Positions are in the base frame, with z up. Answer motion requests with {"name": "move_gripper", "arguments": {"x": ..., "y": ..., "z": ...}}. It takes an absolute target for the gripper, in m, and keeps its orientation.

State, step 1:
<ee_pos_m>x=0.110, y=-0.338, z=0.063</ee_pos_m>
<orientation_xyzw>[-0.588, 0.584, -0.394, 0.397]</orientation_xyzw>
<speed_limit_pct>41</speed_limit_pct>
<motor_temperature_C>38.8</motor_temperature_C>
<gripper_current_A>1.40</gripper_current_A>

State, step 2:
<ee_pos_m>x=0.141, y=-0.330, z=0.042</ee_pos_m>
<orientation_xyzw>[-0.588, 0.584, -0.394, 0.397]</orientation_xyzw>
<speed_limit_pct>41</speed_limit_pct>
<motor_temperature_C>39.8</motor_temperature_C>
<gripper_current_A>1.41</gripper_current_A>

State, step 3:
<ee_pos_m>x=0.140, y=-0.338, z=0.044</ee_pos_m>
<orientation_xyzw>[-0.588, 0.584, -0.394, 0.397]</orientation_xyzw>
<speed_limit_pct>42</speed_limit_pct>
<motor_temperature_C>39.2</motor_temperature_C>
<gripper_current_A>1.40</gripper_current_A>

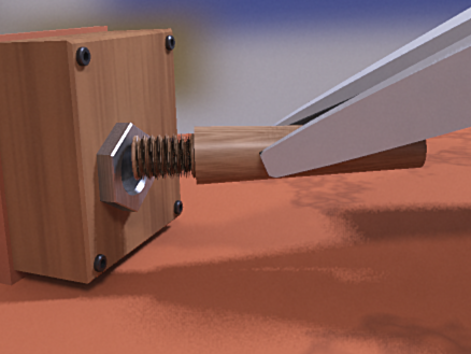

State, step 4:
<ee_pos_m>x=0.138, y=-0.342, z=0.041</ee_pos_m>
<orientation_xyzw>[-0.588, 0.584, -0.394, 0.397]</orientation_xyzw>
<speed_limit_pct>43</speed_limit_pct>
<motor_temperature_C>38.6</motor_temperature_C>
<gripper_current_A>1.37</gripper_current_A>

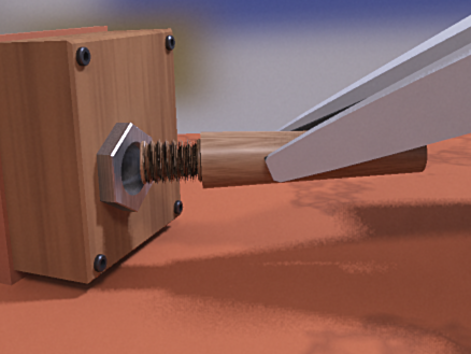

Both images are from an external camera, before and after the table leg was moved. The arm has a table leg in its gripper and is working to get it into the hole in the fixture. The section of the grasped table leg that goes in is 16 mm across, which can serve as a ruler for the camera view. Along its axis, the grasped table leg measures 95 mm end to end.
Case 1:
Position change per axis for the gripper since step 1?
x=0.028, y=-0.004, z=-0.022
